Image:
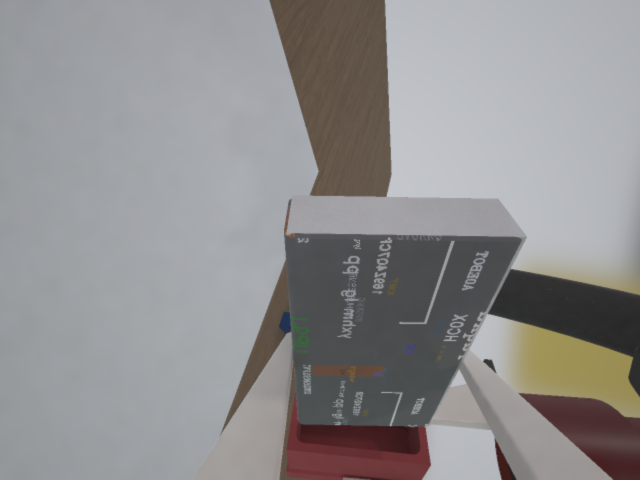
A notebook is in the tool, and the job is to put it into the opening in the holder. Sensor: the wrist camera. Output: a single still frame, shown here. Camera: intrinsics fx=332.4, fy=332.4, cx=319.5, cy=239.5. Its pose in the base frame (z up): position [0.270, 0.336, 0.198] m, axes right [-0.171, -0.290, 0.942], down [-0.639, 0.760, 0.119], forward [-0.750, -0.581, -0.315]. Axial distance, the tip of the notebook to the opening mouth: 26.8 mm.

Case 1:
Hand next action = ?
Twist the notebook 4 degrees clockwise, as seen from its back end. Then push it straight in.

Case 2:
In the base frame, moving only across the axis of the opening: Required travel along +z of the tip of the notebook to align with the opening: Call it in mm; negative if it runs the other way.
0

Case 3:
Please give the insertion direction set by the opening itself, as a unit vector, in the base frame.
[-0.97, 0.23, -0.12]

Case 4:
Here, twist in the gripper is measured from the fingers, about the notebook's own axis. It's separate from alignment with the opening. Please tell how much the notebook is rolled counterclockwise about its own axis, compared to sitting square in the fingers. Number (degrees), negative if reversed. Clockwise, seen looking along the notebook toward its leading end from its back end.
0

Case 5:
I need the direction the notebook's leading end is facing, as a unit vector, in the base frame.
[-0.97, 0.23, -0.12]

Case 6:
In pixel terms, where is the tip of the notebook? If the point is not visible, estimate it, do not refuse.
(362, 404)

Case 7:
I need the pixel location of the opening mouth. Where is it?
(357, 425)

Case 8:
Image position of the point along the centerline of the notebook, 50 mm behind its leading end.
(372, 347)

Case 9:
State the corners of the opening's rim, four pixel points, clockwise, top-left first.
(301, 398), (415, 409), (421, 455), (295, 442)

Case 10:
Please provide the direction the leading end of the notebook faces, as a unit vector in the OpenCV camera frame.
[-0.01, 0.78, 0.63]

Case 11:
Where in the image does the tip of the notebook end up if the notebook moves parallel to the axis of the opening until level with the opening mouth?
(357, 426)

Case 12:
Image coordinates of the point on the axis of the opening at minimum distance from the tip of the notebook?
(362, 402)
